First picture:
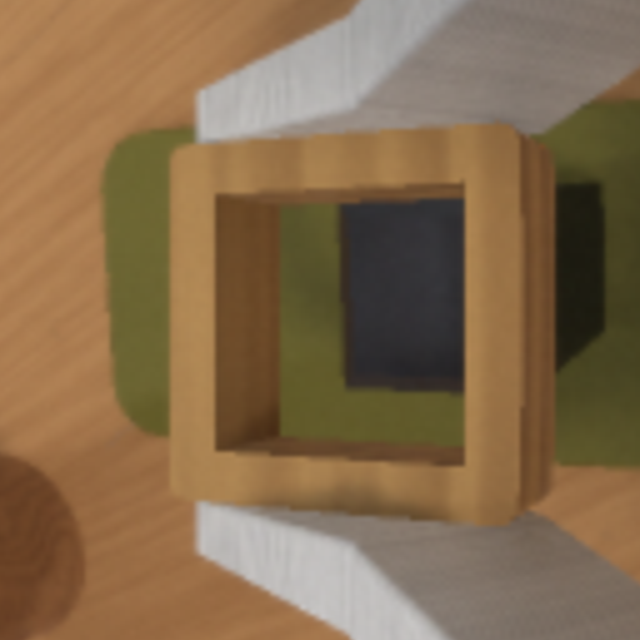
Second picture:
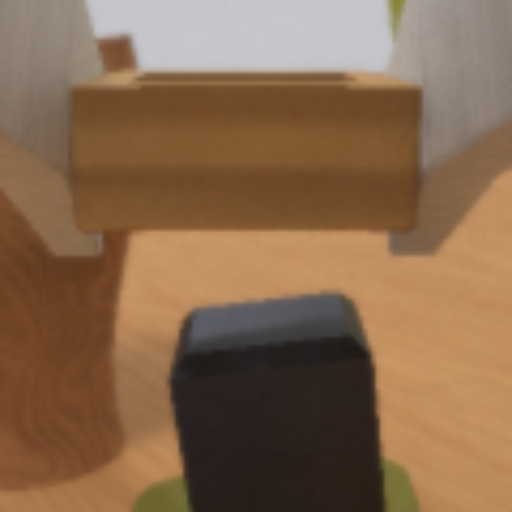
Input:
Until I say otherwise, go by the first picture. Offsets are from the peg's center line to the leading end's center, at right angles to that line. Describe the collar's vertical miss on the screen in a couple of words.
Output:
Too far down

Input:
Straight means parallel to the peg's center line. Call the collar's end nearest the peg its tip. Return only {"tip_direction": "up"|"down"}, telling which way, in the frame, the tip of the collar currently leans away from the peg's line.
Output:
{"tip_direction": "down"}

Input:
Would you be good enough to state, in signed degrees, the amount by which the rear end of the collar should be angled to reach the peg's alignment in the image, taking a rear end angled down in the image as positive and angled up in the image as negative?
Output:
+6.6°
